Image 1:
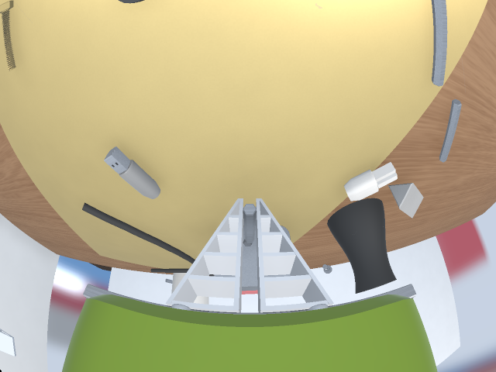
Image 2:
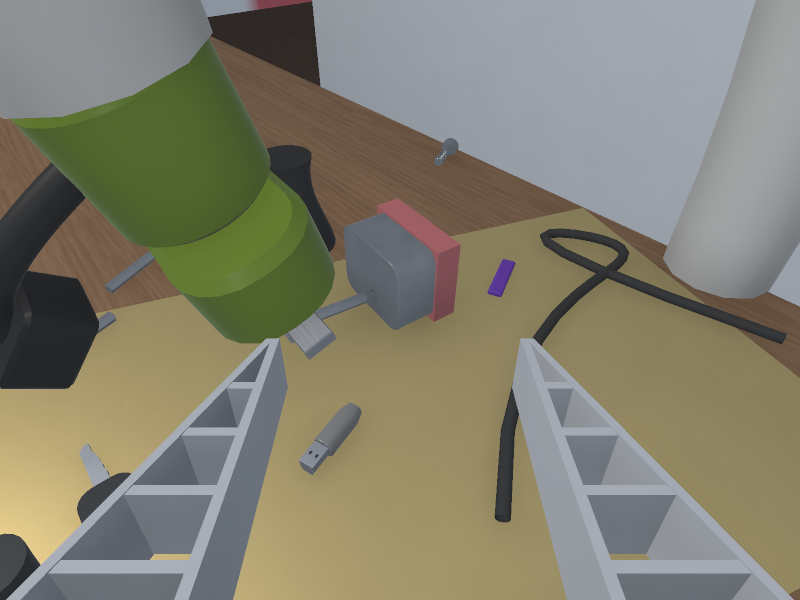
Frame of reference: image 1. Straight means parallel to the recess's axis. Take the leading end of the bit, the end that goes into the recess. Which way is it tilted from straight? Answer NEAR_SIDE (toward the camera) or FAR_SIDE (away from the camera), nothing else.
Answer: FAR_SIDE
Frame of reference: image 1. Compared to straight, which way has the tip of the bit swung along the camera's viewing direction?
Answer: Away from the camera
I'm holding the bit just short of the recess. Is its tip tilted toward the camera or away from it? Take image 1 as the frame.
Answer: Away from the camera.
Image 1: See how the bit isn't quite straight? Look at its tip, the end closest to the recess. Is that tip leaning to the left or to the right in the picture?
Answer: Right
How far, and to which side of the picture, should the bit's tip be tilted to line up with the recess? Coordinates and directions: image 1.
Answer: 2° to the left
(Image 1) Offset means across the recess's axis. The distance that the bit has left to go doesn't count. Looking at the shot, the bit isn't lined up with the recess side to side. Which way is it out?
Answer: Right
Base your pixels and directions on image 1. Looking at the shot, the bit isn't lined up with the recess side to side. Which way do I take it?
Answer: Left
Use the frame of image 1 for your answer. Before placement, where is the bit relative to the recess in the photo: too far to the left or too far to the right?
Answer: It's too far to the right.
